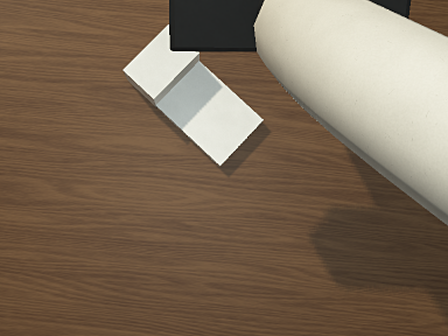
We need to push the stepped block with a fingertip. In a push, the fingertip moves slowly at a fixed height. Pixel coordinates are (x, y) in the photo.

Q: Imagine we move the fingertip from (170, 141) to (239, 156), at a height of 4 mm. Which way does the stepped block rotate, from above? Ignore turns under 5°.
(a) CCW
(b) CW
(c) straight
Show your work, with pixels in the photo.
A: In the photo, it goes mostly right.
The center of mass is at (179, 84).
The push's line passes below the center of mass.
Pushing right, below the center of mass, turns it counterclockwise.
Answer: a
